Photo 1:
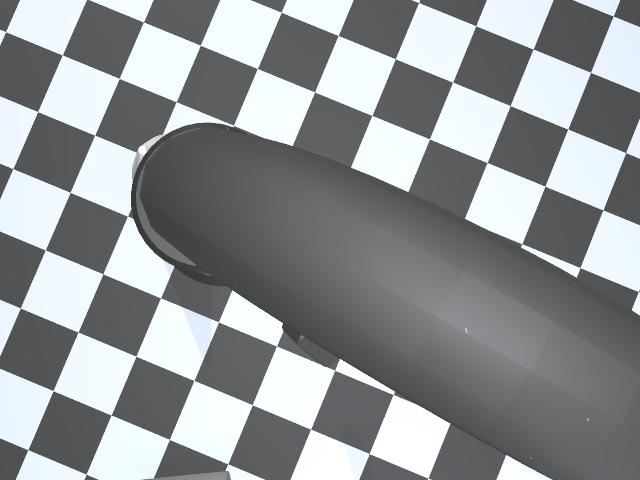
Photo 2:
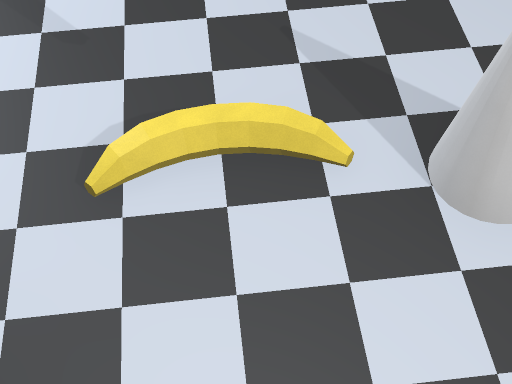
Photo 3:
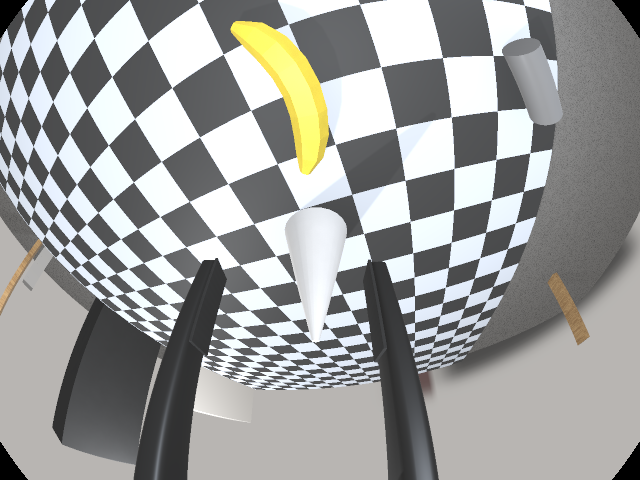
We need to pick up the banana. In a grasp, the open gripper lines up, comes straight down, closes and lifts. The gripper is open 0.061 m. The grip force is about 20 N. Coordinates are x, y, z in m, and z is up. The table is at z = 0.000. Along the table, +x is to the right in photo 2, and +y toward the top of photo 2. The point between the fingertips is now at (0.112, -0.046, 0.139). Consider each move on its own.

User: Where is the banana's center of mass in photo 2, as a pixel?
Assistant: (216, 138)

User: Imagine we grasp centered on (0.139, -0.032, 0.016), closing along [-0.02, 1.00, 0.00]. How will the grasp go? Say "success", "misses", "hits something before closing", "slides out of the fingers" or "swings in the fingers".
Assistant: misses

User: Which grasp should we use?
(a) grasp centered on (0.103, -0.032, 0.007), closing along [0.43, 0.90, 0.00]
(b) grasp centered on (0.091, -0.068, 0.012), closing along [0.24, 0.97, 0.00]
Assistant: (a)

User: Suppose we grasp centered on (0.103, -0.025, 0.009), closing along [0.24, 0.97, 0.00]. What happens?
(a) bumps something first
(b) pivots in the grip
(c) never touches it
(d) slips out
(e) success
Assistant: e

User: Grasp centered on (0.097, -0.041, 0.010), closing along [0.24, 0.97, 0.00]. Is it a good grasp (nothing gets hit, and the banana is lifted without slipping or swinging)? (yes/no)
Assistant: yes
